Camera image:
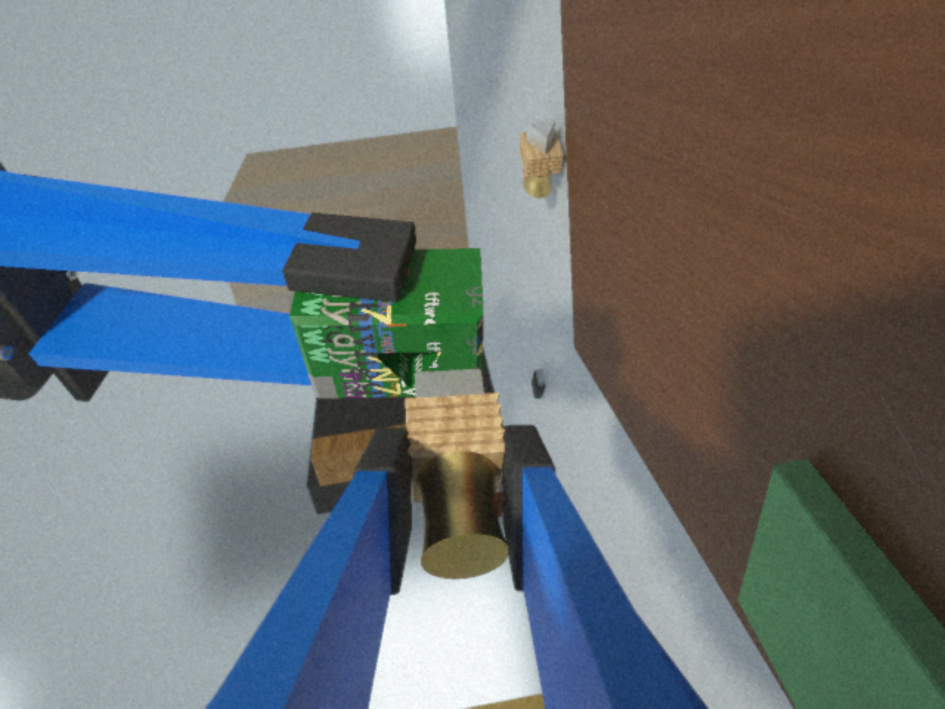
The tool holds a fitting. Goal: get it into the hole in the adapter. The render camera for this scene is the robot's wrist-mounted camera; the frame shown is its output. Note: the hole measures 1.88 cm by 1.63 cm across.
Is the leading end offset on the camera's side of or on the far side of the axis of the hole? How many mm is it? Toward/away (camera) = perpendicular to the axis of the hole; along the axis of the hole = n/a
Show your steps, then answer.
Leading end at [447, 381], hole at [408, 365]
Gap along the axis ≈ 10.9 mm
Pushed straight in, it lands at [447, 348]
Its miss has a component of 17.7 px towards the camera
Scale that way ≈ 2.37 px/mm
Offset = 17.7 / 2.37 = 7.5 mm
=> Camera's side, 7.5 mm

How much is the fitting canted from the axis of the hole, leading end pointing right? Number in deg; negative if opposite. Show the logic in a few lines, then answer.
Leading end at [447, 381]
30 mm back along its center line: [458, 489]
If it were straight, that would be at [447, 489]
The difference has a component of 10.9 px right
At about 4.52 px/mm, that's 10.9 / 4.52 = 2.4 mm
Its rear end leans asin(2.4 / 30) = 5° that way, so its leading end points left
=> -5

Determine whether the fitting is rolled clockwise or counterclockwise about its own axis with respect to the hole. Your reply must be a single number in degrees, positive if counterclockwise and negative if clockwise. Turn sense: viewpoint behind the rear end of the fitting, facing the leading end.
-3

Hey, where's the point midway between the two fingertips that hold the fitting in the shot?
[456, 477]

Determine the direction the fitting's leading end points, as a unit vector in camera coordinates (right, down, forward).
[-0.11, -0.76, 0.64]

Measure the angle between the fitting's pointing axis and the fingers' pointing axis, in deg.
43 degrees
